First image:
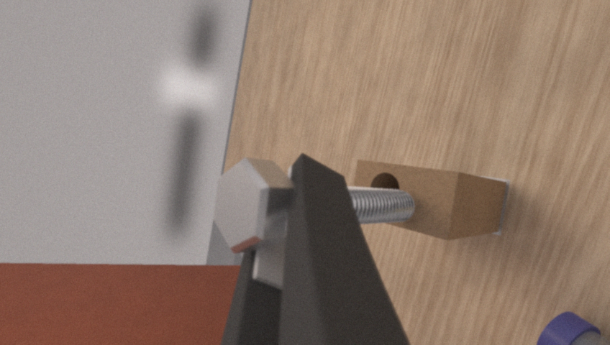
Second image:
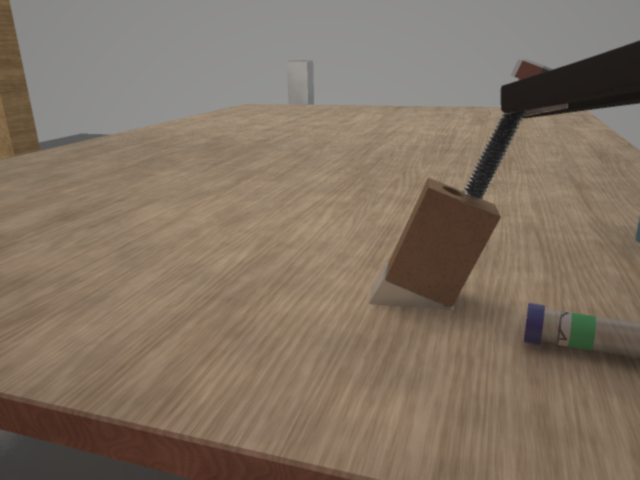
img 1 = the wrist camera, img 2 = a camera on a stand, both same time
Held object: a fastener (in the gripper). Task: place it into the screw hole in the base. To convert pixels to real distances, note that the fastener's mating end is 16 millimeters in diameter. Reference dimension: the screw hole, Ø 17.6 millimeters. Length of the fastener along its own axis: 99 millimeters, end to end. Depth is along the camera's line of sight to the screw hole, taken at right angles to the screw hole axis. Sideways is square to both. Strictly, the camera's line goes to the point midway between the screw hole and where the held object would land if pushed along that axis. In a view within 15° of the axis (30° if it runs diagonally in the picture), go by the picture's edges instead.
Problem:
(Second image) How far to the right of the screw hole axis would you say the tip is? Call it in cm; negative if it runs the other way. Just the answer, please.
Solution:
+1.37
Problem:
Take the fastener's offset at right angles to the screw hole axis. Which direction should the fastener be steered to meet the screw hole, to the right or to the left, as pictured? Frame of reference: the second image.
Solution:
It should be steered to the left.
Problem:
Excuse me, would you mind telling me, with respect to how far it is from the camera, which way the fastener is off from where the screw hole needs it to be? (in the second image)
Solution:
Too near the camera
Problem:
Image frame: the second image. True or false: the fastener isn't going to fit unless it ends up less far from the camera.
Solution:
False
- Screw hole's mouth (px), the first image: [384, 188]
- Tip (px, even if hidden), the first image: [400, 205]
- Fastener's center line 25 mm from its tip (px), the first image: [373, 205]
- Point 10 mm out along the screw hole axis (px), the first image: [374, 188]
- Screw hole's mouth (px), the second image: [453, 191]
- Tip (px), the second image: [472, 195]
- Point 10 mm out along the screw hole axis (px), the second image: [459, 179]
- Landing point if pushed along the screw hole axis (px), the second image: [469, 200]
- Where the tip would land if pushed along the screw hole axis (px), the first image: [404, 205]
